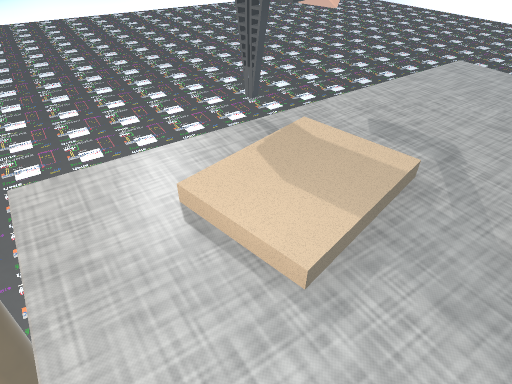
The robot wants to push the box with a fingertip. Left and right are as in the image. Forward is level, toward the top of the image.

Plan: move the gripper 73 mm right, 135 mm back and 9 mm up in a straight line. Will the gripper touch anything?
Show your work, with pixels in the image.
Path of the gripper's tip: [251, 96] to [320, 139]
Height above the table: 25 mm to 34 mm
Nothing is in the way.
Answer: No
